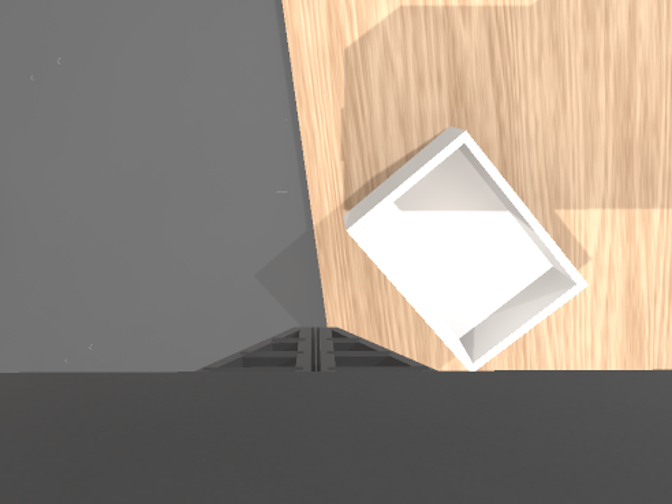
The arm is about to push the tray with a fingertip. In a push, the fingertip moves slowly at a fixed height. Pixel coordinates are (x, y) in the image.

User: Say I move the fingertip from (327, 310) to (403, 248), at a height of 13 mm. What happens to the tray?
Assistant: It slides, and turns clockwise by about 20° (seen from above).
